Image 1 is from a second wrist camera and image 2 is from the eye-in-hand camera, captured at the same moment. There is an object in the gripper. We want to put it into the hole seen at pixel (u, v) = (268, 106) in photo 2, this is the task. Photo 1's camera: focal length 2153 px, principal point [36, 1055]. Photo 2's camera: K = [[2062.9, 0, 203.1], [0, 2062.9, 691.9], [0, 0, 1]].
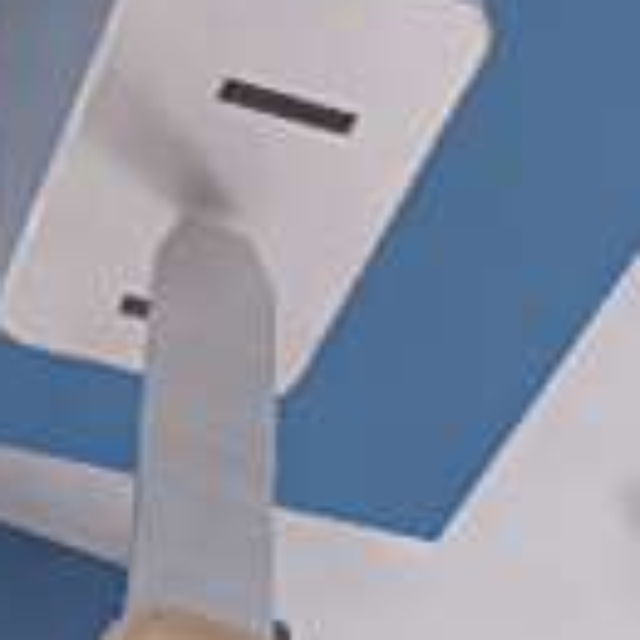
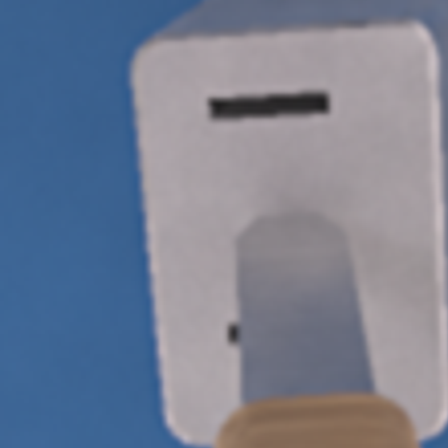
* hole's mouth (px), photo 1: [182, 318]
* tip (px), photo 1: [216, 227]
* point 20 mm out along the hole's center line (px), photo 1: [199, 465]
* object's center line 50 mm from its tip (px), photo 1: [202, 559]
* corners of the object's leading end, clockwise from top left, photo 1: [185, 212], [250, 238], [248, 243], [182, 217]
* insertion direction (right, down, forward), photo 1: [-0.05, -0.86, 0.50]
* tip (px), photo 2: [288, 216]
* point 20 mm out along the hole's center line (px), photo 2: [238, 140]
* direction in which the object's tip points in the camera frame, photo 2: [0.00, -0.51, 0.86]
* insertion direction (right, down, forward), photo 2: [0.18, -0.42, 0.89]
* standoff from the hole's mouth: 1.1 mm
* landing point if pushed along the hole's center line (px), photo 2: [289, 214]
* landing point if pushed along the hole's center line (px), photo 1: [215, 220]
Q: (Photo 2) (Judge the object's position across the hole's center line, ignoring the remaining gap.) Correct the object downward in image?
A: No
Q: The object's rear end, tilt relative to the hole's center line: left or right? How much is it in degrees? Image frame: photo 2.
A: right, 10°
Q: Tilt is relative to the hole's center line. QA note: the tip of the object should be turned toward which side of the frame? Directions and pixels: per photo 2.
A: Right
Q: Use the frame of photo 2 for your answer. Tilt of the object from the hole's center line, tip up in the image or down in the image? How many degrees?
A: up, 6°
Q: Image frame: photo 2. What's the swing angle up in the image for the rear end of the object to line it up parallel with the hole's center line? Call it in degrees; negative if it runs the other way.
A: +6
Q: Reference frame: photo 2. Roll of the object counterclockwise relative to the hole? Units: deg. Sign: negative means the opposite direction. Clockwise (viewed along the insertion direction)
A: -1
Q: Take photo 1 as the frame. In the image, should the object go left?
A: Yes
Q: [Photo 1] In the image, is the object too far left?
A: No
